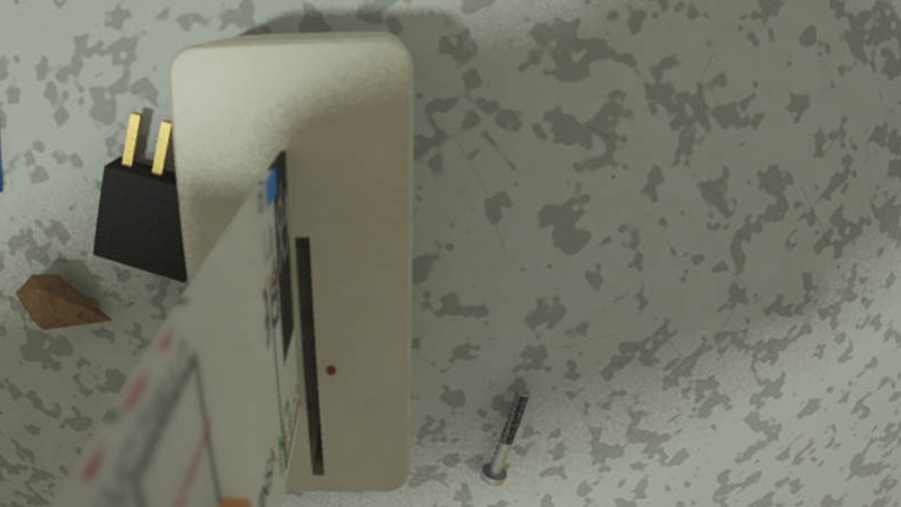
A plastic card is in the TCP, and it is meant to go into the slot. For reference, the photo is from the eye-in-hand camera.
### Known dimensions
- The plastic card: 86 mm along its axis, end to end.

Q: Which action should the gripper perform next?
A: Shift the plastic card 7.2 mm right and 15.5 mm to the far side. Then push it straight in.

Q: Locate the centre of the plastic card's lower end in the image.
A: (289, 292)

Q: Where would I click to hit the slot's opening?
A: (310, 369)

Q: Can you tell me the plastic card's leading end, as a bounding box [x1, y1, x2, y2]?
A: [281, 158, 299, 405]

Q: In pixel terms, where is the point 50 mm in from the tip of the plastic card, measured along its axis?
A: (236, 470)

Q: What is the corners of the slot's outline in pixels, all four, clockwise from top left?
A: (294, 237), (309, 237), (324, 475), (312, 475)

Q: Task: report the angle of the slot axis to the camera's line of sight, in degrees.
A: 32.7 degrees

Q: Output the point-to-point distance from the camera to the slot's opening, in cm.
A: 12.7 cm

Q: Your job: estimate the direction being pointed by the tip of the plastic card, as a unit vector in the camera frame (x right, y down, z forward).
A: [0.00, -0.30, 0.95]

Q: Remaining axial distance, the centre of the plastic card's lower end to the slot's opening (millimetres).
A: 0.2 mm

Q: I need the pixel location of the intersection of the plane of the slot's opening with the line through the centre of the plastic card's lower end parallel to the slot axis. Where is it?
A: (290, 292)
